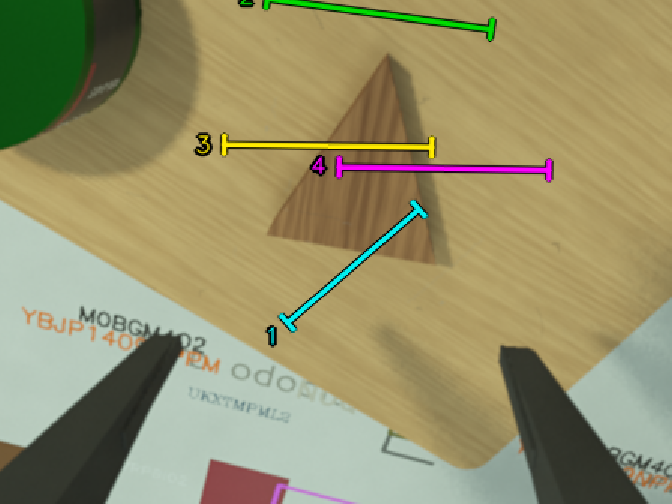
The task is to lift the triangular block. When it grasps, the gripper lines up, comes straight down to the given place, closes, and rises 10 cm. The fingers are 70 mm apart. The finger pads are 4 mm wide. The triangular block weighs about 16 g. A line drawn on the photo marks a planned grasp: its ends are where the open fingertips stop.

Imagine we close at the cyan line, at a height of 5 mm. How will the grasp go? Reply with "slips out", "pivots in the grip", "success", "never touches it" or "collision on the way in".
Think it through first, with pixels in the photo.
Open fingertips: (287, 322) and (418, 209)
Way in: a finger hits the triangular block at (416, 214).
Answer: collision on the way in
